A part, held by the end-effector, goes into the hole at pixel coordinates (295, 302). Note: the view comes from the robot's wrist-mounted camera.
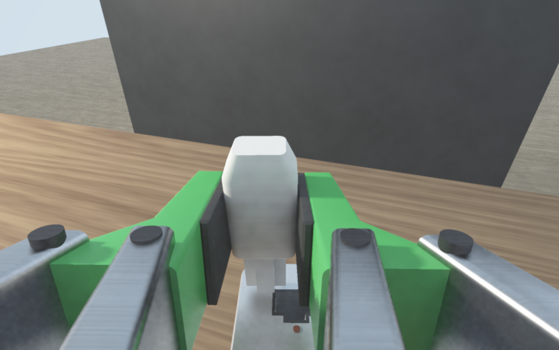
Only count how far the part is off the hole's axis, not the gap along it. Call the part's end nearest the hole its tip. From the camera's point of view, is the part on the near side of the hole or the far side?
The far side.
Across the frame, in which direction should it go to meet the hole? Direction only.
right
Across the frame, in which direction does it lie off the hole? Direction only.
left
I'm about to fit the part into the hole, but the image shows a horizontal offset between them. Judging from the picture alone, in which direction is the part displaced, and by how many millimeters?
Left, 9 mm.
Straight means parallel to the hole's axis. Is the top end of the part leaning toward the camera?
Yes
